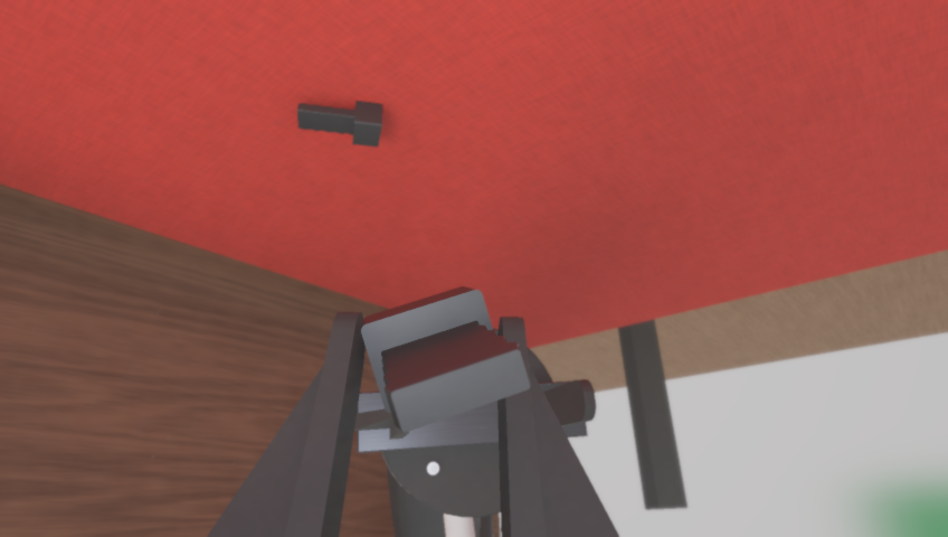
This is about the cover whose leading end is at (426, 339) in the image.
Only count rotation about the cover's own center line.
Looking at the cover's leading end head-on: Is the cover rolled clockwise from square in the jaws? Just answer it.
Yes
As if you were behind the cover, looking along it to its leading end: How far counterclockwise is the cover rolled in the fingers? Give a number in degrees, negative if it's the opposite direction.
19
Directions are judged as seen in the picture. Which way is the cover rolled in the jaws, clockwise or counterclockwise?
Counterclockwise
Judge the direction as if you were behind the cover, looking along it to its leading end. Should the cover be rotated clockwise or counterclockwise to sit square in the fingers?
Clockwise
